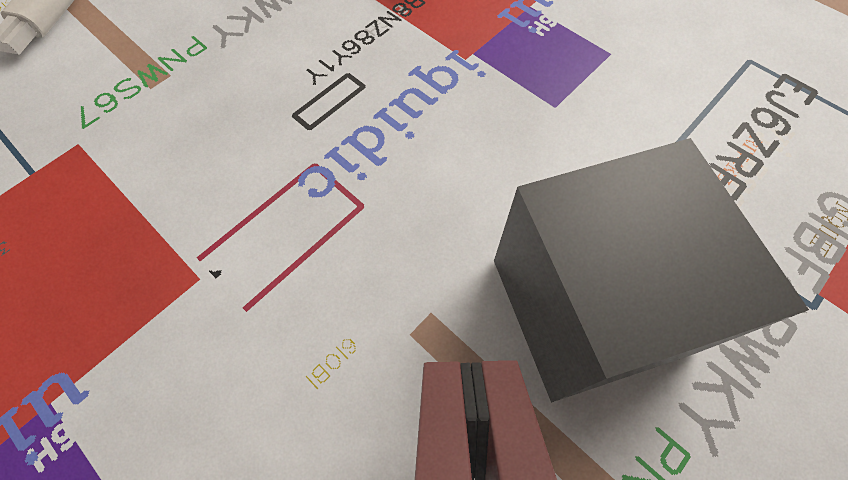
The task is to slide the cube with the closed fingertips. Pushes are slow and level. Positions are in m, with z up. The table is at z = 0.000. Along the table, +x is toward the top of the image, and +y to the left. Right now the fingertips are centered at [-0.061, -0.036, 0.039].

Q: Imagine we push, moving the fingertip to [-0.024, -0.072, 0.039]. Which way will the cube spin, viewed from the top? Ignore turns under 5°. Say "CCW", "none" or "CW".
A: CW

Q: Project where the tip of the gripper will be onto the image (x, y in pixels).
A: [590, 259]
